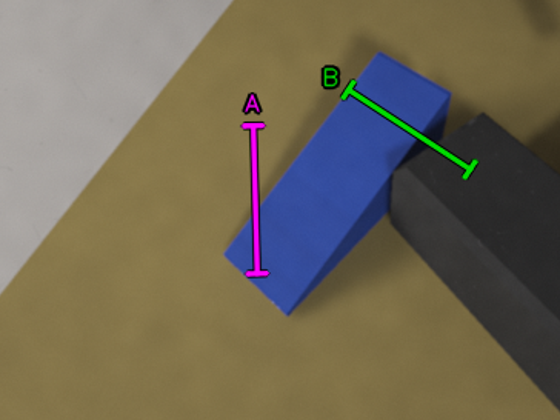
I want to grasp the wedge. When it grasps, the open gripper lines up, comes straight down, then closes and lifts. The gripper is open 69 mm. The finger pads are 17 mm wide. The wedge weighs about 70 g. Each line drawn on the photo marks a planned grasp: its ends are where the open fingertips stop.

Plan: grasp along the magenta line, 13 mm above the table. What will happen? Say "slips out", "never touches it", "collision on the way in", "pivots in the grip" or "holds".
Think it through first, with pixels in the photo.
Open fingertips: (253, 125) and (257, 273)
Way in: clear.
The fingers overlap it by 3 mm from their tips.
They meet a corner or a slope.
That's too steep for friction to hold.
Answer: slips out
